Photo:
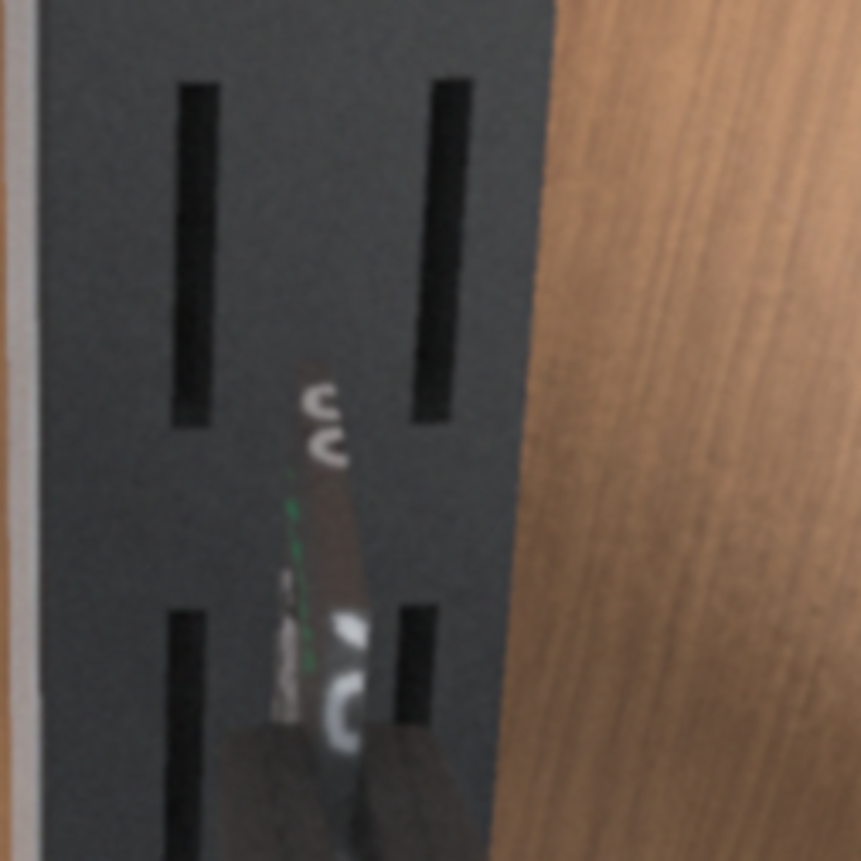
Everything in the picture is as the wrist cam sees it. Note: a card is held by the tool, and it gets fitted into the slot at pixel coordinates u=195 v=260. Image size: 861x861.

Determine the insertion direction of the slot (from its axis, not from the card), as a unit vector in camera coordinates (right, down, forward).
[-0.03, -0.45, 0.89]
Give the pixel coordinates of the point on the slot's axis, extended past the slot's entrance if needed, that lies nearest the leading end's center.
[238, 407]
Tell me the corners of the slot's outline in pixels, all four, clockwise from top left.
[176, 82], [221, 81], [212, 429], [170, 430]
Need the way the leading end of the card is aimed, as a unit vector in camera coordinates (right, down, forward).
[0.04, -0.49, 0.87]
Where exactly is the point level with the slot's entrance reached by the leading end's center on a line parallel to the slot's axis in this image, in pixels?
[250, 379]
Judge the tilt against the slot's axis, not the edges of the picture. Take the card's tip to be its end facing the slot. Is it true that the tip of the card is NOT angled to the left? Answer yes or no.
yes
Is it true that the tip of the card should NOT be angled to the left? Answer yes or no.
no
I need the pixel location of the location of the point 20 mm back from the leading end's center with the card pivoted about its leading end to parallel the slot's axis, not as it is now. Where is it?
[346, 687]
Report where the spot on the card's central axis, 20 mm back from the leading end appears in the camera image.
[320, 702]
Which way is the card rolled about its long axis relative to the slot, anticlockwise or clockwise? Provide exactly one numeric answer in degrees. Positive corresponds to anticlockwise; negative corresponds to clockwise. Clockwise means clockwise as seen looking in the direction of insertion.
-1
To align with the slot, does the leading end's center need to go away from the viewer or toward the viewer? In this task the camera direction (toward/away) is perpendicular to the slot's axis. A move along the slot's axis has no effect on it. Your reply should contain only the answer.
Toward
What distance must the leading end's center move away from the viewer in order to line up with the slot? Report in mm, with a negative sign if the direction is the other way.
-9.6
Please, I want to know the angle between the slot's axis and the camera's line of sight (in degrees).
19
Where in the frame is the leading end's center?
[300, 539]
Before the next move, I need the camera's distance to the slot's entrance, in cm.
19.4 cm
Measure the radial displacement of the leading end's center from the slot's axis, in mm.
9.7
